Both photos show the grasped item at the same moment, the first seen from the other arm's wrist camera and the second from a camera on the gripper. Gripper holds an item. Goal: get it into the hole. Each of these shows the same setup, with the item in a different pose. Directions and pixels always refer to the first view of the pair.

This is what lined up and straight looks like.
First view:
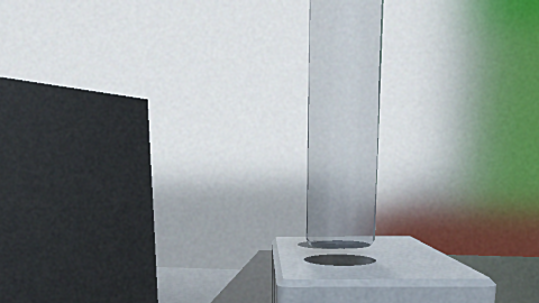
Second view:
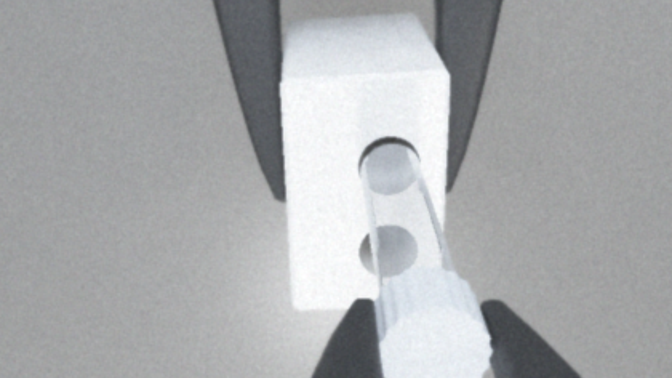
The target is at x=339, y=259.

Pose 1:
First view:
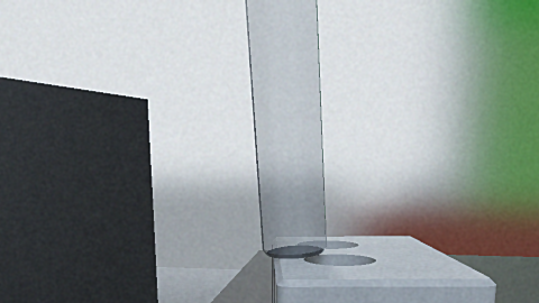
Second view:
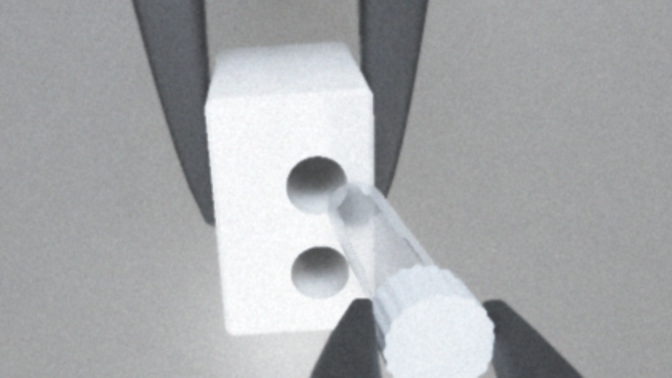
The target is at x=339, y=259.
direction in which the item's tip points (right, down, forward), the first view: [0.08, 0.96, 0.28]

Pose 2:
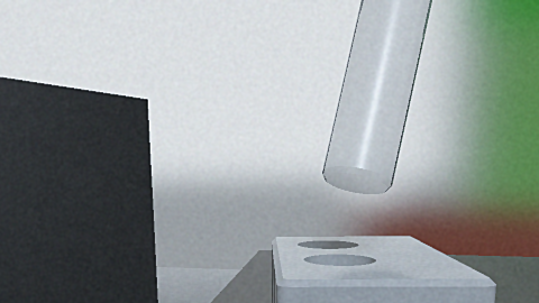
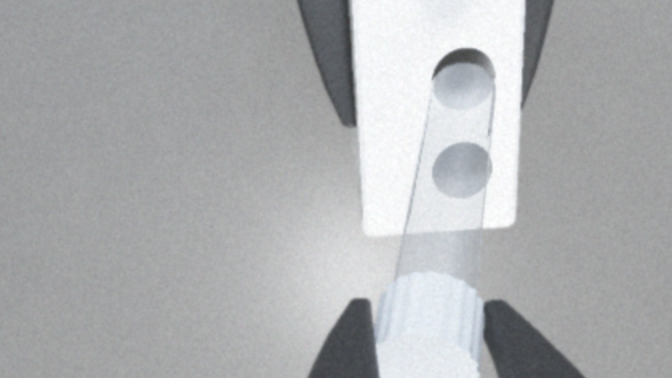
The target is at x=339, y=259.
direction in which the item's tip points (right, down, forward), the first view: [-0.23, 0.97, -0.08]

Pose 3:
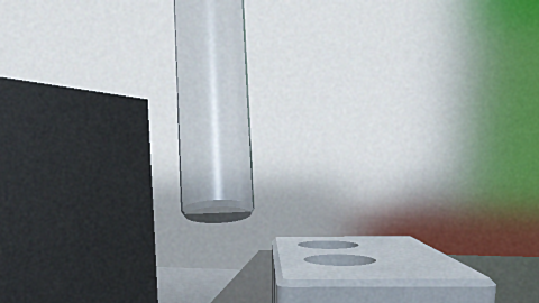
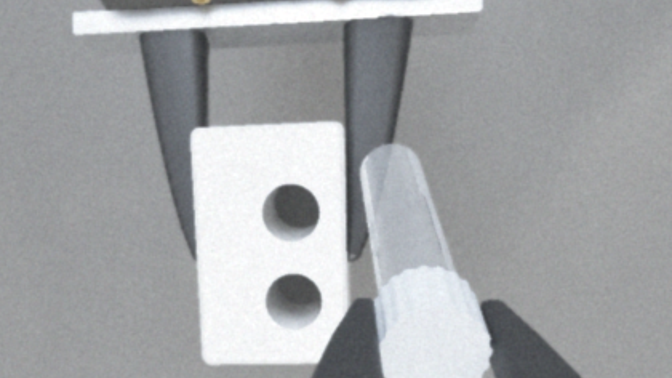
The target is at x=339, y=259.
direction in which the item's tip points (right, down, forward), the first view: [0.05, 0.99, -0.12]

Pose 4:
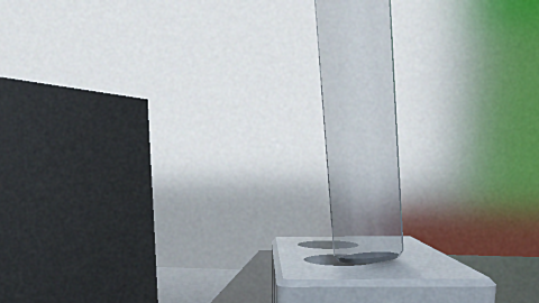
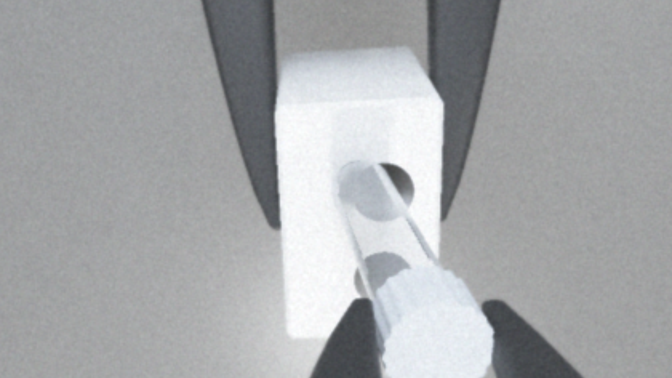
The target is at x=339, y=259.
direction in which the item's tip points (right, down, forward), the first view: [0.11, 0.97, 0.21]

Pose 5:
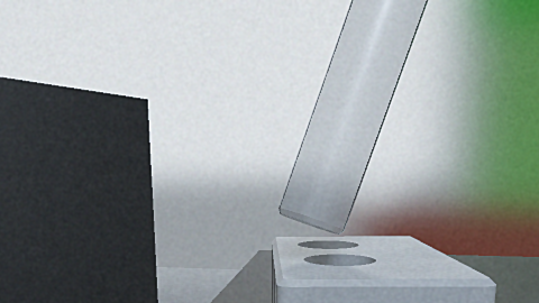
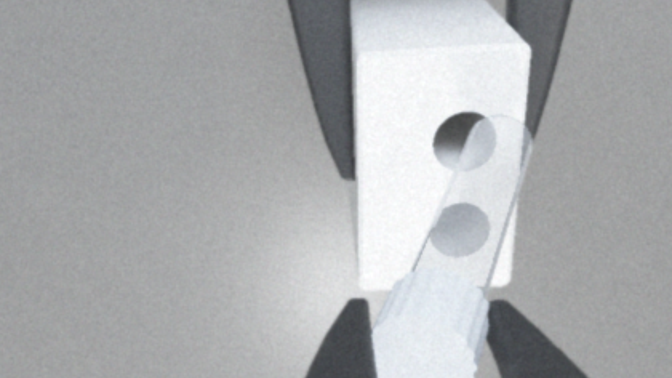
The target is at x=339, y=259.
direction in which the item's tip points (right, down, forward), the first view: [-0.33, 0.94, 0.10]
